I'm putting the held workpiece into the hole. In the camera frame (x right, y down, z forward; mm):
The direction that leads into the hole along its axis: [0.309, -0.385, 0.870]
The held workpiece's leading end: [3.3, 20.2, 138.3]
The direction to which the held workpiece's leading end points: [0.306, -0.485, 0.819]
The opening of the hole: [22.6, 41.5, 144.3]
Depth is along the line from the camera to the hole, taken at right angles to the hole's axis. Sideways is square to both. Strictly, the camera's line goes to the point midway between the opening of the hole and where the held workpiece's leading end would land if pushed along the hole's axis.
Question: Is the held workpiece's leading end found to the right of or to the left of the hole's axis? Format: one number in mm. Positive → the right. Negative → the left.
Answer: -24

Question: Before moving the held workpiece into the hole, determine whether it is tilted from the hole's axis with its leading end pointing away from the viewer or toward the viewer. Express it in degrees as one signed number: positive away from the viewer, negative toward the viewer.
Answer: -6

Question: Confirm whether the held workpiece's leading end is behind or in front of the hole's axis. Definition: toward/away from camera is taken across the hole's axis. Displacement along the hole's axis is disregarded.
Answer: in front
